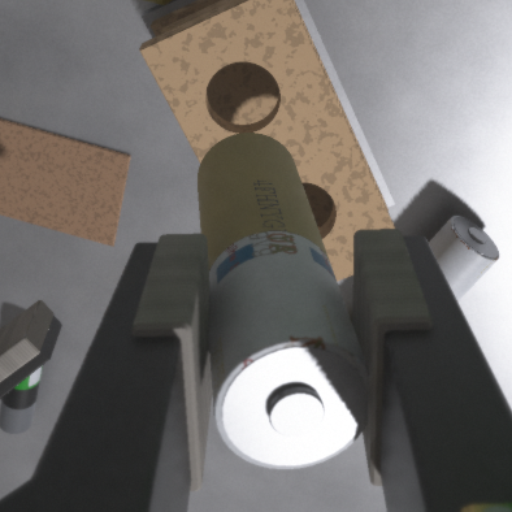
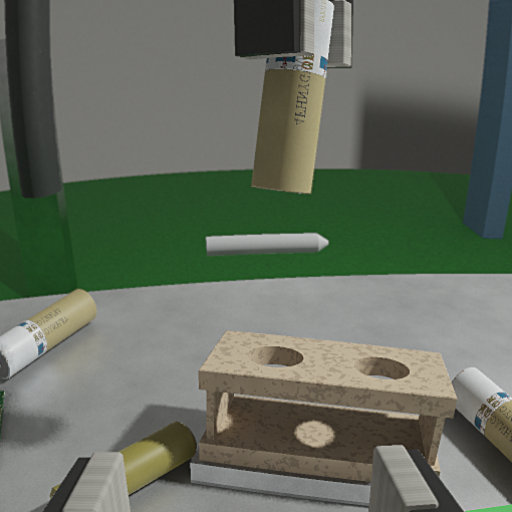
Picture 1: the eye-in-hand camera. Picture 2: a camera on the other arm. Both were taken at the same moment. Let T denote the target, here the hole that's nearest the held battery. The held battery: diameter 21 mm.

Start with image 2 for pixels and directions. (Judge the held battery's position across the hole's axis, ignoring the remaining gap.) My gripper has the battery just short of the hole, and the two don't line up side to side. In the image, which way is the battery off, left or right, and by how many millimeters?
Left, 1.4 mm
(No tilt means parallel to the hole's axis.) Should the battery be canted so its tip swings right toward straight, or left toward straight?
Right
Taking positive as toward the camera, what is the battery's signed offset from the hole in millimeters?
-1.6 mm
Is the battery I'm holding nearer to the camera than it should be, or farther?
It's farther than it should be.
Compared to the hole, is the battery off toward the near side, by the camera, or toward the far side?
Toward the far side, 1.6 mm.
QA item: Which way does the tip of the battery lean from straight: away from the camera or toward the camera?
The tip leans 2.8° toward the camera.
